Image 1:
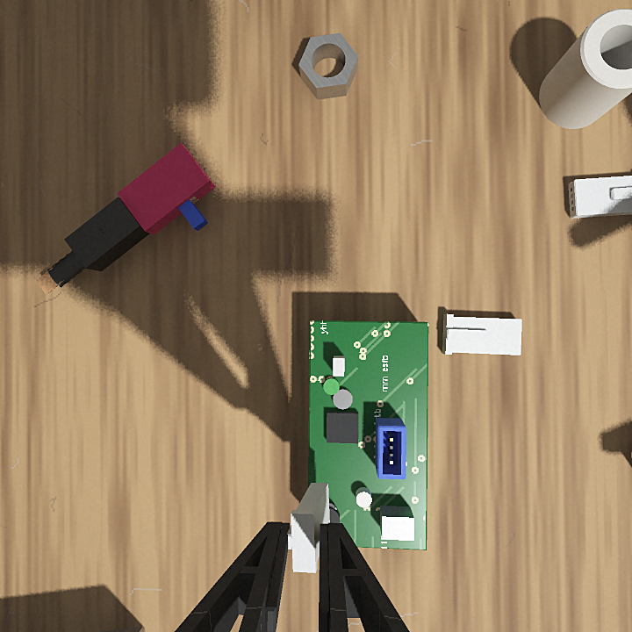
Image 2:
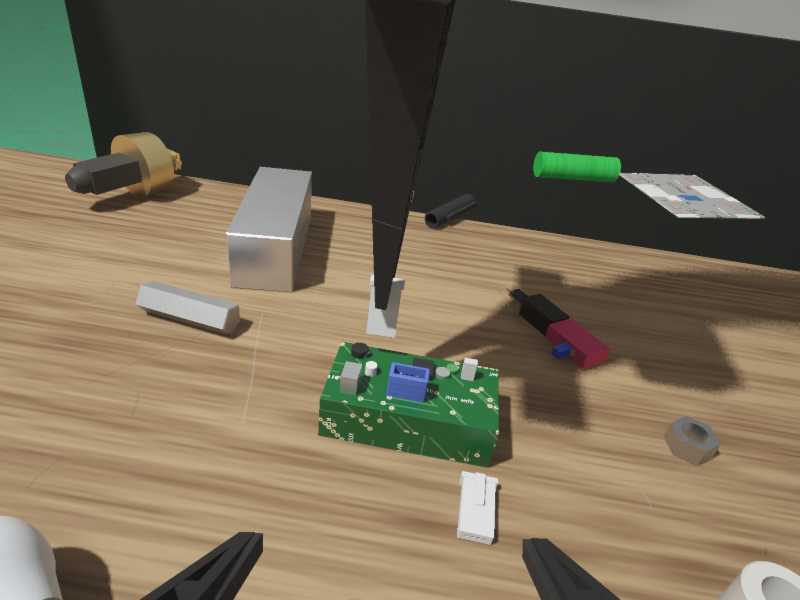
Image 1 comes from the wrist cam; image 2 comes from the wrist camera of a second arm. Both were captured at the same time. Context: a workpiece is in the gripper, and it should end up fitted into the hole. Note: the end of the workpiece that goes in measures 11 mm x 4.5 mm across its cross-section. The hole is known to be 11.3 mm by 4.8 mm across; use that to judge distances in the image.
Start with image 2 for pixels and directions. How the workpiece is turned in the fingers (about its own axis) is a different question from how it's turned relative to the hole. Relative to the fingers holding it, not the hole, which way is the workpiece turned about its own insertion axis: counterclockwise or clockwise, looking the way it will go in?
Counterclockwise
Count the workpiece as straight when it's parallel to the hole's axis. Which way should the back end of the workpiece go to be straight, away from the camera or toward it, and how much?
Toward the camera, 6.9 degrees.
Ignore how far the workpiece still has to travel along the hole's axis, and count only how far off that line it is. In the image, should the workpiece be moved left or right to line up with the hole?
Right
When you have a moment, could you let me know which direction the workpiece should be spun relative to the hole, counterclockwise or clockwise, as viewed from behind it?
Clockwise
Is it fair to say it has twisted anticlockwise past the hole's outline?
Yes
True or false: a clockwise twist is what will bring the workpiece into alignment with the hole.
True
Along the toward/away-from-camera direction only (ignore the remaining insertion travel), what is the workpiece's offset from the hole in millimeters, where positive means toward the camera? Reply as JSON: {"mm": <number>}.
{"mm": -19.2}
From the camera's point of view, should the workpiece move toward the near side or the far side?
Toward the near side.
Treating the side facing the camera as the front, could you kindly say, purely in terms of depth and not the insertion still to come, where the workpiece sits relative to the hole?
Behind it
